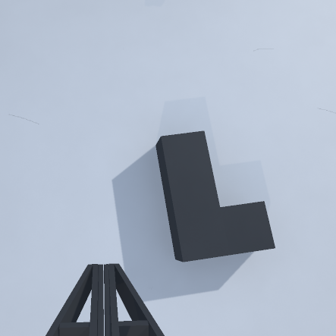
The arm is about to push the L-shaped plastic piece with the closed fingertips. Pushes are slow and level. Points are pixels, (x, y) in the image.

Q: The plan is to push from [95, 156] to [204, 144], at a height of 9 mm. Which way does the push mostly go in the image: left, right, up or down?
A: right

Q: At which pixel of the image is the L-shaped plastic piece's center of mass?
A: [202, 204]

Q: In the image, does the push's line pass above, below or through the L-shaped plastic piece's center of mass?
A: Above it

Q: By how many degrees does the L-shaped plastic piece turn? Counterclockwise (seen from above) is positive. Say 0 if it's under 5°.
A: -39
